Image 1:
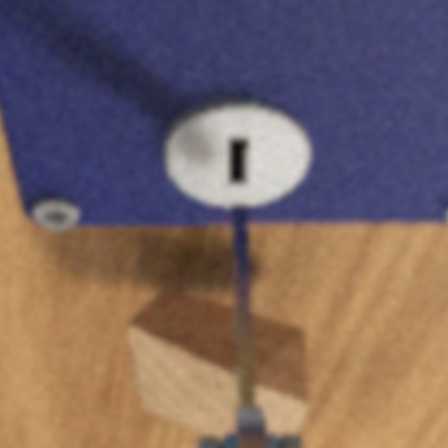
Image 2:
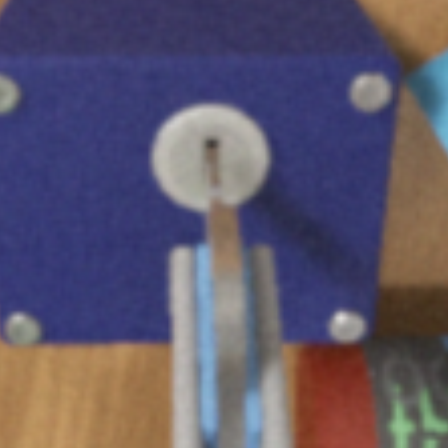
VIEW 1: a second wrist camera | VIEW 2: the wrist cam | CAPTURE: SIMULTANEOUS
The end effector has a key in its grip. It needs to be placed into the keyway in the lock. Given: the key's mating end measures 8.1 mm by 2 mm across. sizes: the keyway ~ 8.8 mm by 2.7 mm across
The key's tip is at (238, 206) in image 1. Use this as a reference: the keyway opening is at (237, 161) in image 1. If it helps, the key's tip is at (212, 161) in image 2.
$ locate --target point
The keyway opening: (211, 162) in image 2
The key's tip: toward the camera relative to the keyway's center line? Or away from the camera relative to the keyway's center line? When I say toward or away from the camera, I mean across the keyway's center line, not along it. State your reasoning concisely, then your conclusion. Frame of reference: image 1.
Image 1: leading end at (238, 206), keyway at (237, 161)
Image 2: leading end at (212, 161), keyway at (211, 162)
Let g be the gap along the axis, d the offset away from image 1's camera, and s the offset to the right in image 1
s ≈ -0.1 mm
In image 1 it looks 5.8 mm out along the axis: 0.74 g + 0.67 d = 5.8
In image 2 it looks -0.1 mm out along the axis: 0.43 g - 0.9 d - 0.03 s = -0.1
Solving: g = 5.4 mm, d = 2.7 mm
=> away

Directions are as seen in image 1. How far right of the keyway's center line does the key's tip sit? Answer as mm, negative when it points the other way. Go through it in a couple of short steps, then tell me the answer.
Leading end at (238, 206), keyway at (237, 161)
Gap along the axis ≈ 5.5 mm
Pushed straight in, it lands at (237, 174)
Its miss has a component of 0.9 px left
Scale that way ≈ 7.42 px/mm
Offset = 0.9 / 7.42 = 0.1 mm
=> -0.1
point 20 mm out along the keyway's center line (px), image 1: (242, 285)
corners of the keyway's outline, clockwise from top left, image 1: (228, 137), (249, 137), (246, 183), (227, 183)
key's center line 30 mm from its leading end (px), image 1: (247, 406)
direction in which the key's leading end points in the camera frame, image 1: [-0.03, -0.88, 0.48]
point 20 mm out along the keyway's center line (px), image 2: (216, 218)
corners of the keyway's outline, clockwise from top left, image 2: (203, 137), (219, 137), (218, 185), (202, 185)
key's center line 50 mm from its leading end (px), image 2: (226, 347)
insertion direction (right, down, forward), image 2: [-0.03, -0.48, 0.88]
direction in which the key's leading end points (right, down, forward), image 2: [-0.02, -0.48, 0.88]
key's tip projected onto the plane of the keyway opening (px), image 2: (211, 147)
